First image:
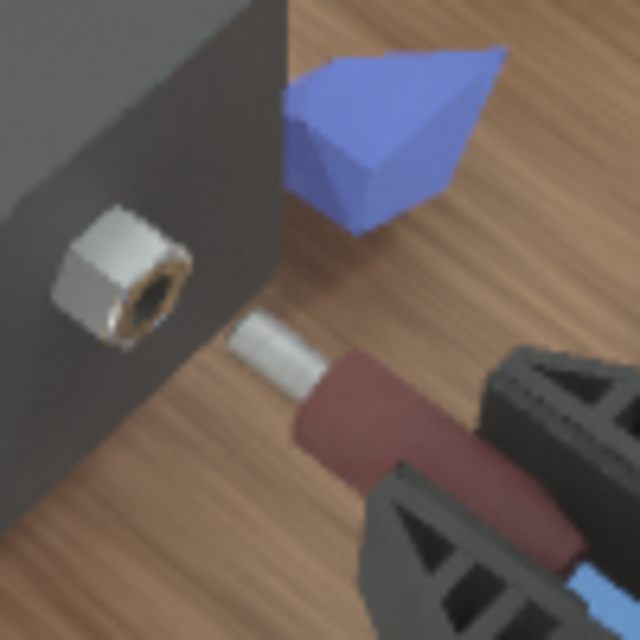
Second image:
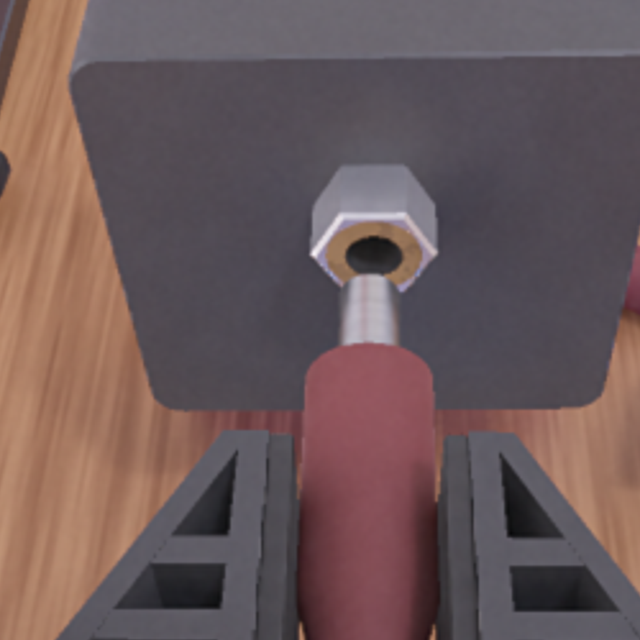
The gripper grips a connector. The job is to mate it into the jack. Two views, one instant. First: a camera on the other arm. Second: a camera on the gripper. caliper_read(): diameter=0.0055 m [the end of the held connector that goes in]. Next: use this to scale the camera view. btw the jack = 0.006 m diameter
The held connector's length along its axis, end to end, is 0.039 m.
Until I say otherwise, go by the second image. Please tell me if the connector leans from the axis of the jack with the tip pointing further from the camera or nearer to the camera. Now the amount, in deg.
0°
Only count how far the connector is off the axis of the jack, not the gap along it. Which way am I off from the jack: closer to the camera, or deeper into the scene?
Closer to the camera.
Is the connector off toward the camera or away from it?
toward
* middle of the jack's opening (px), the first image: (150, 300)
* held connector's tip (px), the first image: (239, 328)
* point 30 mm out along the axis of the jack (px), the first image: (385, 481)
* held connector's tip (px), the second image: (369, 289)
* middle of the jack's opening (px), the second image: (373, 256)
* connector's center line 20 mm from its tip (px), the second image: (368, 471)
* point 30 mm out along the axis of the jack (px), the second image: (372, 504)
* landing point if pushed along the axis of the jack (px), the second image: (370, 199)
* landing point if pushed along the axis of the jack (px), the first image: (146, 257)
